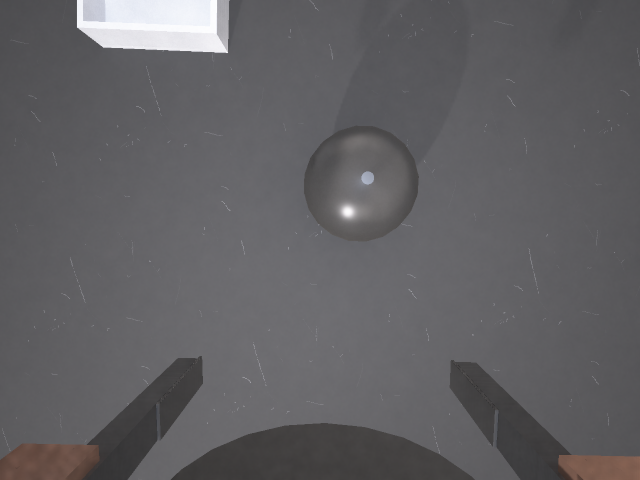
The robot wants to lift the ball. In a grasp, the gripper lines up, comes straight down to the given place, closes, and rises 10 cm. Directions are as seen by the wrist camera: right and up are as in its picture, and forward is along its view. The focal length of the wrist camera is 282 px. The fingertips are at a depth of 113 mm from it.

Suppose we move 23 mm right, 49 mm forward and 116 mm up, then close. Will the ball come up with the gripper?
No.

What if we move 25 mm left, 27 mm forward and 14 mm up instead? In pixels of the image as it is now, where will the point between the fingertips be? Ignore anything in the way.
(274, 319)

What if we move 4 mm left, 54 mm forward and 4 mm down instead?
(317, 335)

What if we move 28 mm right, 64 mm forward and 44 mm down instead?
(368, 393)

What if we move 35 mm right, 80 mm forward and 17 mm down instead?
(374, 341)
